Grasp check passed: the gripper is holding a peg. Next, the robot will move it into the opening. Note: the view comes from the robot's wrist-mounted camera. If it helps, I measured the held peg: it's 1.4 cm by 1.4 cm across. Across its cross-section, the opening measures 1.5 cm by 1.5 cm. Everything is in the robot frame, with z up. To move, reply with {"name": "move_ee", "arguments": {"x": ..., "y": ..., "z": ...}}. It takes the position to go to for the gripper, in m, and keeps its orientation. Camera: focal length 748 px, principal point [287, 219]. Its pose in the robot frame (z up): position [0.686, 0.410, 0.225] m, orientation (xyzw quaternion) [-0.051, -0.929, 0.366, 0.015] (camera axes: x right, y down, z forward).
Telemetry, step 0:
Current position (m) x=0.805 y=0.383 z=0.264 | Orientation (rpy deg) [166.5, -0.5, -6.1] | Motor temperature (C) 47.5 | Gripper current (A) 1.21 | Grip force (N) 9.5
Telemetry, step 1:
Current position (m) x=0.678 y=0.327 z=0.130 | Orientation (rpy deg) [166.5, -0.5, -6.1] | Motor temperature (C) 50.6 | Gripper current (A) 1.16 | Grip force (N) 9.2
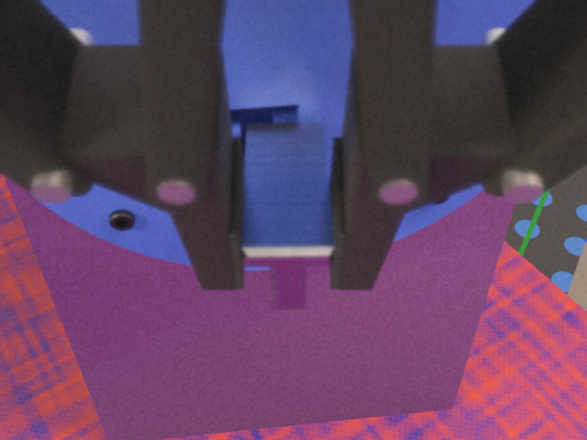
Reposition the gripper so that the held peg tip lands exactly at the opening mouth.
{"name": "move_ee", "arguments": {"x": 0.683, "y": 0.326, "z": 0.132}}
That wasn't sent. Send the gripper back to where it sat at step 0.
{"name": "move_ee", "arguments": {"x": 0.805, "y": 0.383, "z": 0.264}}
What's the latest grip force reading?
9.2 N
